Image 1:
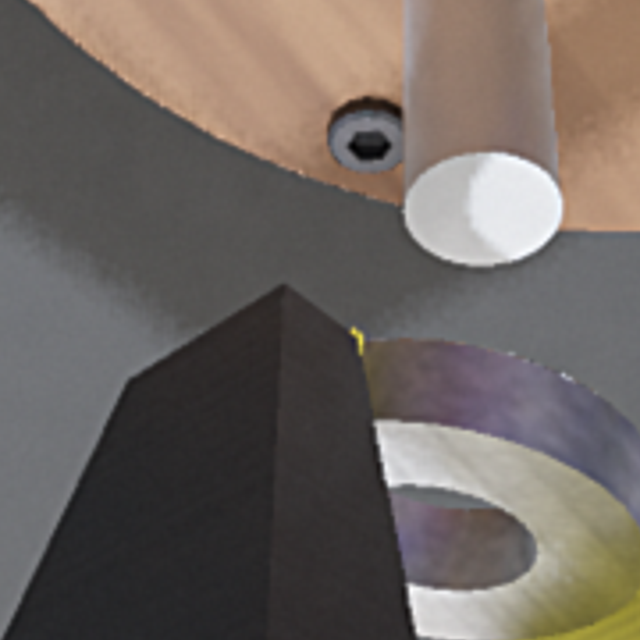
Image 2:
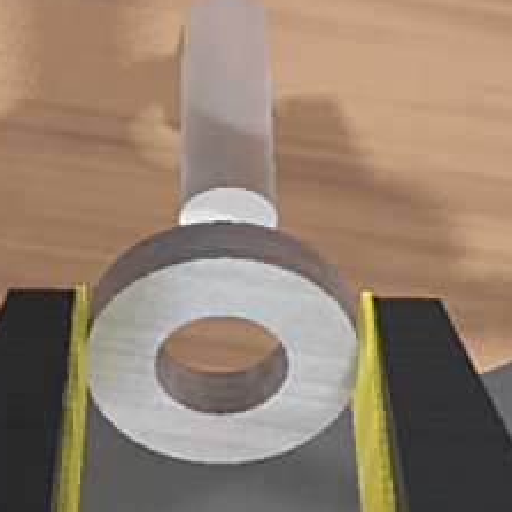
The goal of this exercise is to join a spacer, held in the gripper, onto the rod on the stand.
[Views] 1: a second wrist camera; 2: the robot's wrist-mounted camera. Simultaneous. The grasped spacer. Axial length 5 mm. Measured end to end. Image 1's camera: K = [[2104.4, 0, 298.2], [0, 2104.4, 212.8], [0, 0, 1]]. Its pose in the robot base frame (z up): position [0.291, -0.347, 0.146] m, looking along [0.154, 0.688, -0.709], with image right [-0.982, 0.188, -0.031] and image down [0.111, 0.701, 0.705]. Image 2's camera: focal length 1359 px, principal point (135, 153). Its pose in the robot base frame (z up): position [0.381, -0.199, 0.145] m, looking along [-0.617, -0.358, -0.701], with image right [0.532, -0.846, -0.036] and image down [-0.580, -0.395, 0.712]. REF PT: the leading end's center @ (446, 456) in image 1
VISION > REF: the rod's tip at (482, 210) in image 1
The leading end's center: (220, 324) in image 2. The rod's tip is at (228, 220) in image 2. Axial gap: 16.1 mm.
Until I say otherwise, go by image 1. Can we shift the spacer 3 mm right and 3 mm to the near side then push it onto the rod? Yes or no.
No. Swing the spacer's tail end 9 degrees right and 7 degrees to the near side, pivoting on its leading end. Then make that move, and push it straight on.
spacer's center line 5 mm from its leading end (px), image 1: (434, 533)
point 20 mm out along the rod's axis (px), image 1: (494, 471)
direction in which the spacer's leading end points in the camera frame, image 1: [0.18, -0.78, 0.60]
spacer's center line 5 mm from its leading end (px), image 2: (221, 363)
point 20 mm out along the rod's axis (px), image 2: (231, 388)
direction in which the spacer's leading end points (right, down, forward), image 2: [0.03, -0.56, 0.83]
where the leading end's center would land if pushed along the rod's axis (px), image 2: (218, 191)
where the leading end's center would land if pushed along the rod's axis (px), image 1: (442, 251)
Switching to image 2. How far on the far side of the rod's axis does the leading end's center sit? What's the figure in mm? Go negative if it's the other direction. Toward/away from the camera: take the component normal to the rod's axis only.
-4
